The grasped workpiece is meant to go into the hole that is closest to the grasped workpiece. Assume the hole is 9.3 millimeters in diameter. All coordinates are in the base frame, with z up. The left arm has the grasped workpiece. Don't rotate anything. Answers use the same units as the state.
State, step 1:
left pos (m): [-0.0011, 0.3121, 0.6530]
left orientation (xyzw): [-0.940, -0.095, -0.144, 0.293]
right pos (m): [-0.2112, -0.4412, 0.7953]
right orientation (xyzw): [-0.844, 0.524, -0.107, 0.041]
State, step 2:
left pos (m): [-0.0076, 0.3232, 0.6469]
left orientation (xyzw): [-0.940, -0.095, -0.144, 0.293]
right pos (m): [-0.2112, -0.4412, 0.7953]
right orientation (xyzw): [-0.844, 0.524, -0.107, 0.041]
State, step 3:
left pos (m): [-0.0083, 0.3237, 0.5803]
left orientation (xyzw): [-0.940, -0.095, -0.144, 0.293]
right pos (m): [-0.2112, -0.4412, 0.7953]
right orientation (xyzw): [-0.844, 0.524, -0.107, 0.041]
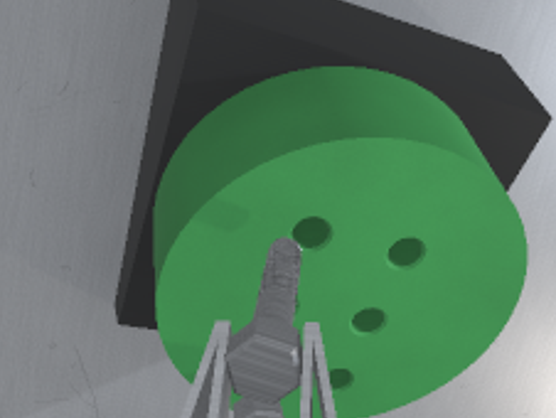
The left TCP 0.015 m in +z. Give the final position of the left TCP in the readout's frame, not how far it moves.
[-0.0083, 0.3237, 0.5953]

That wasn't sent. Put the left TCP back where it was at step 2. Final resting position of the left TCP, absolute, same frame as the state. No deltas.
[-0.0076, 0.3232, 0.6469]
